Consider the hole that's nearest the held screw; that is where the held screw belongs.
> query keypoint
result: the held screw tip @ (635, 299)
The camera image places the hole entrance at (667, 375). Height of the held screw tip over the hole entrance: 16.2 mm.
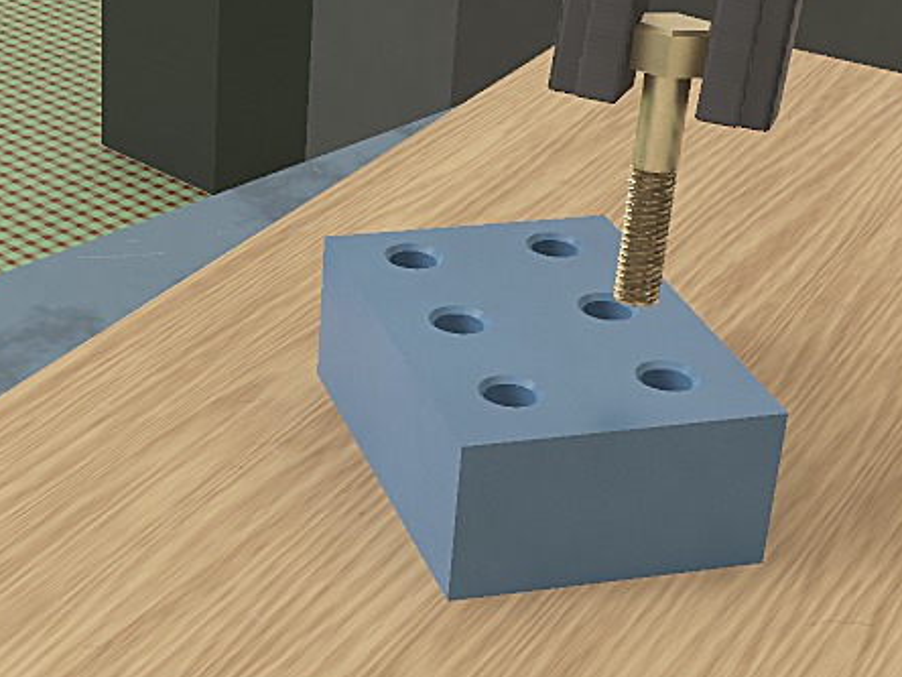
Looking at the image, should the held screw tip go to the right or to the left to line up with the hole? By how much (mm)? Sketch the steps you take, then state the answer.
Tip at (635, 299), hole at (667, 375)
Gap along the axis ≈ 16.2 mm
Pushed straight in, it lands at (626, 366)
Its miss has a component of 41.6 px to the left
Scale that way ≈ 4.68 px/mm
Offset = 41.6 / 4.68 = 8.9 mm
Answer: right, 8.9 mm

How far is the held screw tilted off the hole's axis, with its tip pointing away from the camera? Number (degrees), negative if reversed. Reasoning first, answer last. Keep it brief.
If it were straight, the held screw would be seen about 64° from end-on
It's seen about 70° from end-on
Its top leans 70 - 64 = 6° further from the camera, so its tip points nearer to the camera
Answer: -6

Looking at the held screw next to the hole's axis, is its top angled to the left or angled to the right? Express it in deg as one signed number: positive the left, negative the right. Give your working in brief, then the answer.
Tip at (635, 299)
50 mm back along its center line: (668, 72)
If it were straight, that would be at (663, 79)
The difference has a component of 3.6 px to the right
At about 4.96 px/mm, that's 3.6 / 4.96 = 0.7 mm
Its top leans asin(0.7 / 50) = 1° that way, so its tip points to the left
Answer: -1

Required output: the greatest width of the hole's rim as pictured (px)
53 px

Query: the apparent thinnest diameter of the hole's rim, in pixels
24 px

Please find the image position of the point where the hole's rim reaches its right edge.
(693, 379)

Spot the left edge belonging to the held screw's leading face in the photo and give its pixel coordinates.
(612, 296)

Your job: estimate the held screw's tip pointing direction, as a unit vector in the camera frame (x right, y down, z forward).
[-0.08, 0.92, 0.39]

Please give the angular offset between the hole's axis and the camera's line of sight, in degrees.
62°

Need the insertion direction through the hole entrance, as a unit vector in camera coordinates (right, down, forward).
[-0.04, 0.88, 0.48]

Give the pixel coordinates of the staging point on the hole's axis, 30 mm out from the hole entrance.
(685, 249)

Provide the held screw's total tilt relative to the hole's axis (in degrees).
6°
